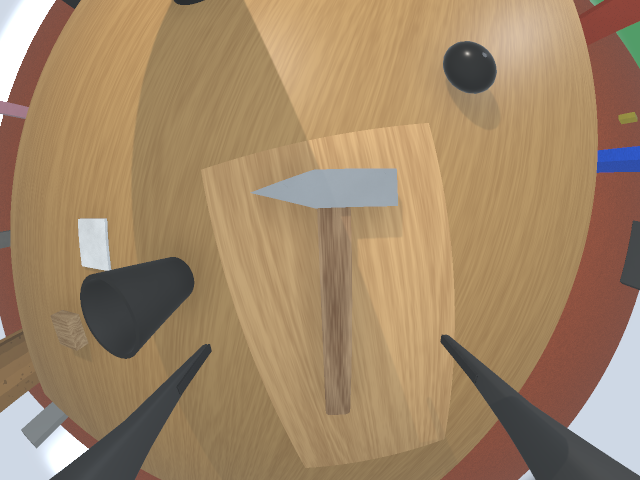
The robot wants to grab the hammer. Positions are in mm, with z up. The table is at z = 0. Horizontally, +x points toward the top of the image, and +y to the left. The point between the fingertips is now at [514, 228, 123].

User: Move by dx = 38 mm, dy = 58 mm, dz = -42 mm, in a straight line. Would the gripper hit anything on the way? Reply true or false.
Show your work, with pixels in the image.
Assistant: Path of the gripper's tip: [326, 350] to [225, 248]
Height above the table: 123 mm to 81 mm
Nothing is in the way.
Answer: false

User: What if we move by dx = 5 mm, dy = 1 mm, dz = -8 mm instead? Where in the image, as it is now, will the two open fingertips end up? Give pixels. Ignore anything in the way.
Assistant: [213, 330] and [433, 321]

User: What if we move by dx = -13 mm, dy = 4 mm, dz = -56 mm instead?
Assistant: [240, 320] and [397, 314]

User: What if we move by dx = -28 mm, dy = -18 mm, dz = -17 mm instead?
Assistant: [259, 374] and [446, 360]

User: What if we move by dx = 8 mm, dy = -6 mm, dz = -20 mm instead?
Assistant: [233, 316] and [437, 306]
